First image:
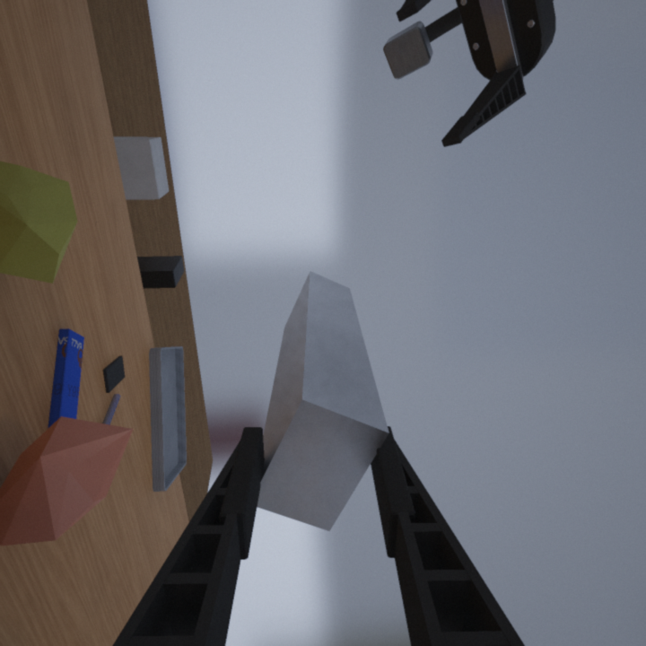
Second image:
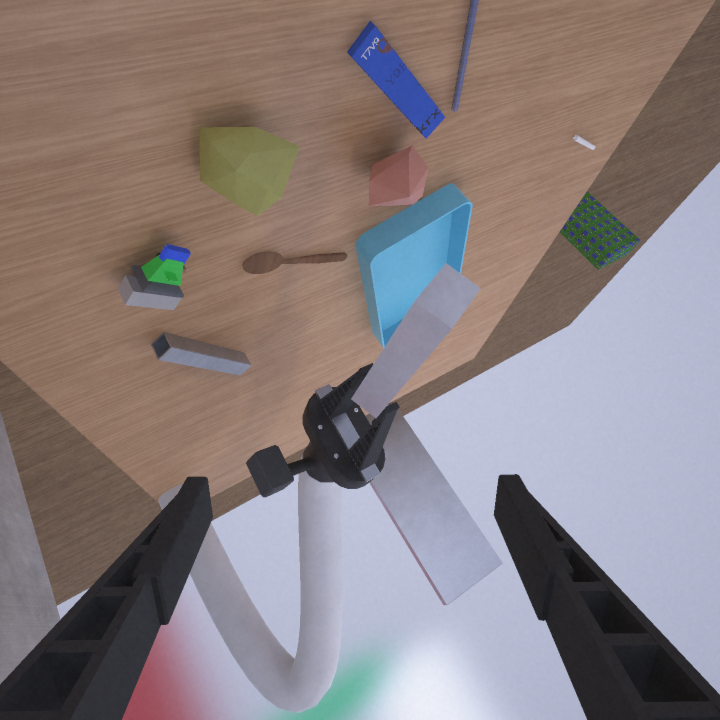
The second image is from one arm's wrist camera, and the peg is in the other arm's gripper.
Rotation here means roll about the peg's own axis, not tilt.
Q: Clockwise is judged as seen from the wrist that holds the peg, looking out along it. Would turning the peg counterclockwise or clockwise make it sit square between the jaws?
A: counterclockwise
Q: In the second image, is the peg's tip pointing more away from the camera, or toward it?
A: toward
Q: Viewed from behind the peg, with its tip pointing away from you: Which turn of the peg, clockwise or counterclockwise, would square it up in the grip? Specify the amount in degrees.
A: 24° counterclockwise
